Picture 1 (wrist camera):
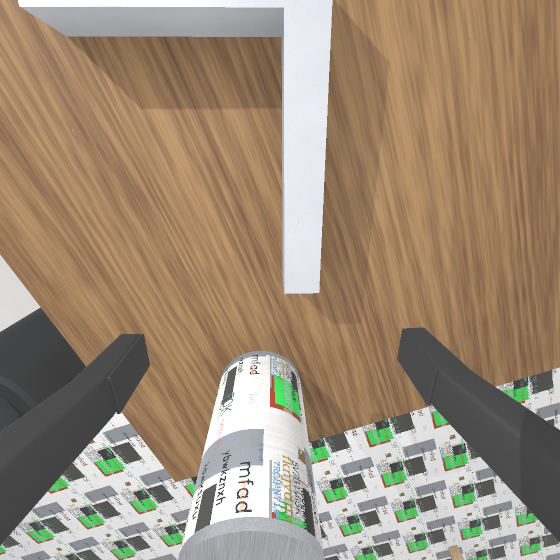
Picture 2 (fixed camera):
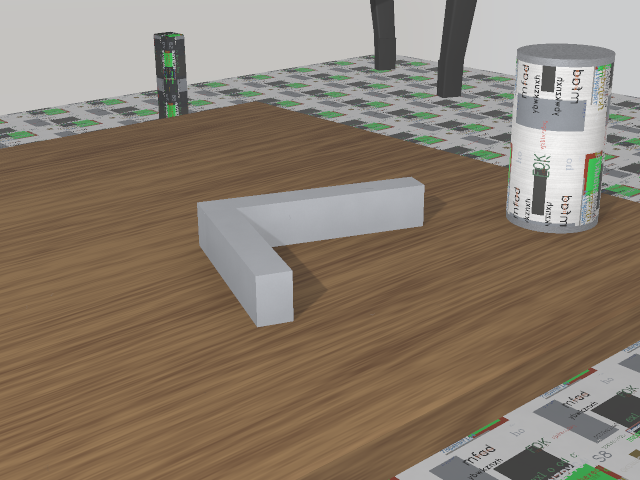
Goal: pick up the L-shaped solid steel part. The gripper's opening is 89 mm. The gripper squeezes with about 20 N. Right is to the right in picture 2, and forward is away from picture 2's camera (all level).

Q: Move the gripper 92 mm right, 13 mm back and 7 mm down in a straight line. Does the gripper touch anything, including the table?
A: Yes
